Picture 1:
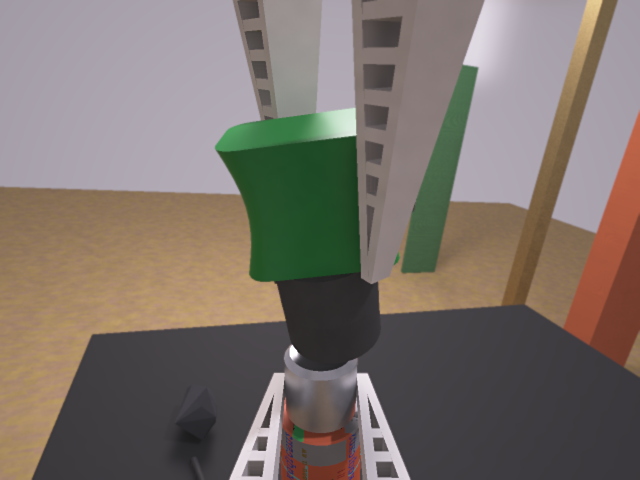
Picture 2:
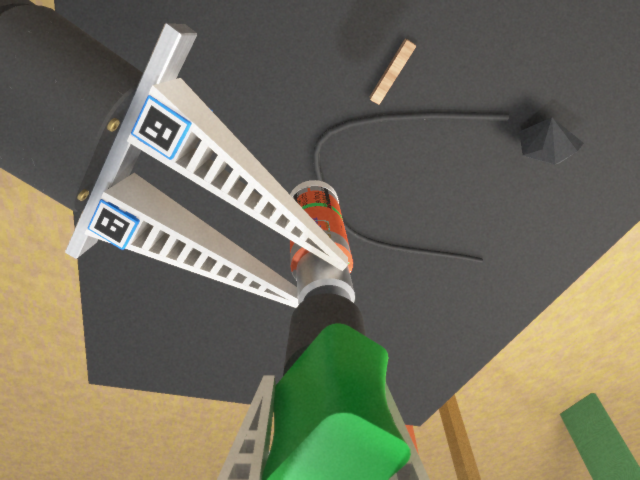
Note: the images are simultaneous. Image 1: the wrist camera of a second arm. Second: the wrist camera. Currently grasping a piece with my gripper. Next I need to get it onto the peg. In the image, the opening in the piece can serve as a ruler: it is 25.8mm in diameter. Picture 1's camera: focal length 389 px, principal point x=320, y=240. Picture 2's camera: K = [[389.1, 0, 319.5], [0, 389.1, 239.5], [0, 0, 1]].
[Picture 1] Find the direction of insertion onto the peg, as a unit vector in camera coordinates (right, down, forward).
[0.00, 0.94, 0.33]
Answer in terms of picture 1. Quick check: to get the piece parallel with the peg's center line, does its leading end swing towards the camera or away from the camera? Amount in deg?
12° towards
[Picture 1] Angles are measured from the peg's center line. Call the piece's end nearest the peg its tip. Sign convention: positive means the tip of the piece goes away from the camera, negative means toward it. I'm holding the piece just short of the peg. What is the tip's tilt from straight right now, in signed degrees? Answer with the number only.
12
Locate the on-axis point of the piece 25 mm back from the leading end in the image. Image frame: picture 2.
x=327, y=363
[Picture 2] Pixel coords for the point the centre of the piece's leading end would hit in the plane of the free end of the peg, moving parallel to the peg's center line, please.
x=325, y=312
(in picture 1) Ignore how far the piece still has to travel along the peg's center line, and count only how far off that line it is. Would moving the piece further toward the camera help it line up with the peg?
Yes
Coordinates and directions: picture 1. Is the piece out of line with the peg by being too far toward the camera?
No
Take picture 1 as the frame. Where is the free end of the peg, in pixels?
x=320, y=351
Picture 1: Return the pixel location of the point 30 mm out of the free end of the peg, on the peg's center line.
x=321, y=272
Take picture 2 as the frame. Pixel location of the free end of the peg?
x=327, y=303
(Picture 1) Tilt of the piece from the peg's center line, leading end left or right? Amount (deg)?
7° right
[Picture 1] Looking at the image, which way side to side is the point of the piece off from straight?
Right
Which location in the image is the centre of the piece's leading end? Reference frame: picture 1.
x=334, y=328
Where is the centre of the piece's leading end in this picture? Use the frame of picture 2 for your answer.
x=327, y=324
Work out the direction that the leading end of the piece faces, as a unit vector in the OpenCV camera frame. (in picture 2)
[0.01, -0.38, 0.92]
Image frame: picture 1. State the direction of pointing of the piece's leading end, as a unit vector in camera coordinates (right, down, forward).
[0.13, 0.85, 0.51]
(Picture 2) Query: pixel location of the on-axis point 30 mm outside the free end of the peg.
x=334, y=359
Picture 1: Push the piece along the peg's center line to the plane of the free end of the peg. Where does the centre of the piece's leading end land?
x=334, y=346
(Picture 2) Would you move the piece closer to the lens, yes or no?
Yes
